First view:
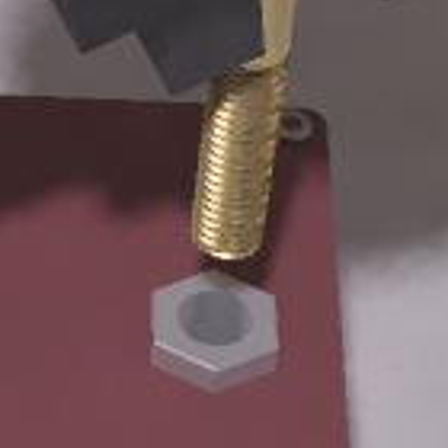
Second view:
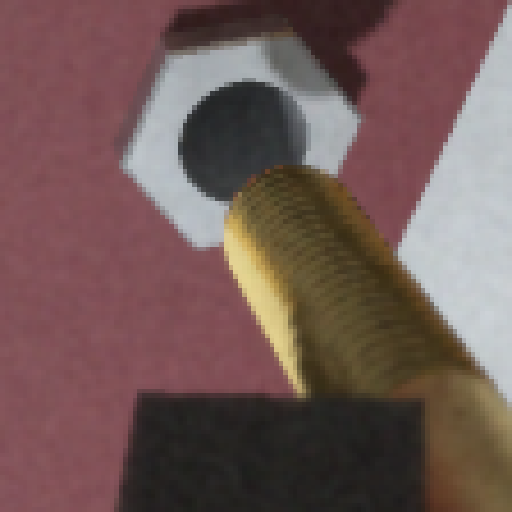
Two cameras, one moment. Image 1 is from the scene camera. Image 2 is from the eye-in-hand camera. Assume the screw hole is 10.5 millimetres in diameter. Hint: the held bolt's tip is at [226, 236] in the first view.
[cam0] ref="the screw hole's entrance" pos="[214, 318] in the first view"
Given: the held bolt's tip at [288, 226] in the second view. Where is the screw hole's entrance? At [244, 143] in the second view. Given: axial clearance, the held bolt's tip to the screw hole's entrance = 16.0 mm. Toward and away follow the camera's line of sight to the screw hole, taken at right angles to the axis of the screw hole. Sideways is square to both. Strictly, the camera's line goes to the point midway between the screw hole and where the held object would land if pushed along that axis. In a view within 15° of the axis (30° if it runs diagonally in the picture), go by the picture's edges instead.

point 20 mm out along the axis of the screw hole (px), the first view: [229, 214]
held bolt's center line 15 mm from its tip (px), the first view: [237, 152]
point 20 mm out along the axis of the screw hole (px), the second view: [301, 250]
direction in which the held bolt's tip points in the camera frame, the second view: [-0.29, -0.24, 0.93]
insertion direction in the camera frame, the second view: [-0.27, -0.28, 0.92]
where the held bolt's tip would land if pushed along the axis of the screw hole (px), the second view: [244, 143]
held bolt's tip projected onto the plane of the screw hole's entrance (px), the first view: [214, 318]
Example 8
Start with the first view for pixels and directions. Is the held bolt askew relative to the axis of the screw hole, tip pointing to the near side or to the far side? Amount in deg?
3° to the near side
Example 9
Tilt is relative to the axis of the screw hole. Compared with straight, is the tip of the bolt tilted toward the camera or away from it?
The tip is tilted 3° toward the camera.
